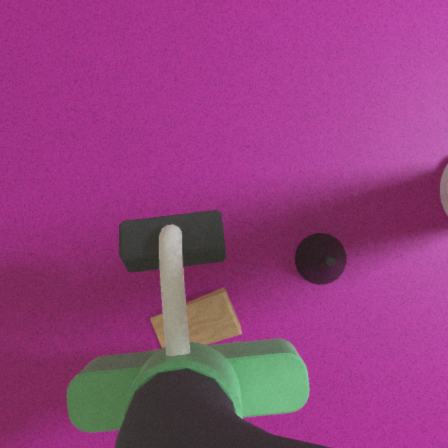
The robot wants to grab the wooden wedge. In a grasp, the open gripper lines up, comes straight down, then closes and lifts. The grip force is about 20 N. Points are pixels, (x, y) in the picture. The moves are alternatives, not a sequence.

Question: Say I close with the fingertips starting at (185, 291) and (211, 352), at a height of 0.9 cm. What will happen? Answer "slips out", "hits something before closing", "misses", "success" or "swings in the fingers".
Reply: success

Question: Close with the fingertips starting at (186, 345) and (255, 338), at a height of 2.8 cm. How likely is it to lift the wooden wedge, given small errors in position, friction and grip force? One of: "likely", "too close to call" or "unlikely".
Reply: unlikely

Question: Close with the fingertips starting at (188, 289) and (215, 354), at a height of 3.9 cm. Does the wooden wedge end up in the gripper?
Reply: No.

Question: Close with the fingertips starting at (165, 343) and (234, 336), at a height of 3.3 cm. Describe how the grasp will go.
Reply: A finger hits the wooden wedge on the way in.

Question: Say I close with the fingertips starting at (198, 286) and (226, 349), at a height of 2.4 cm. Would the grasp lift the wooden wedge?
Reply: Yes

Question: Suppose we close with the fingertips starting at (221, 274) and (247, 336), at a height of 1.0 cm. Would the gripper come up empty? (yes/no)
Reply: no
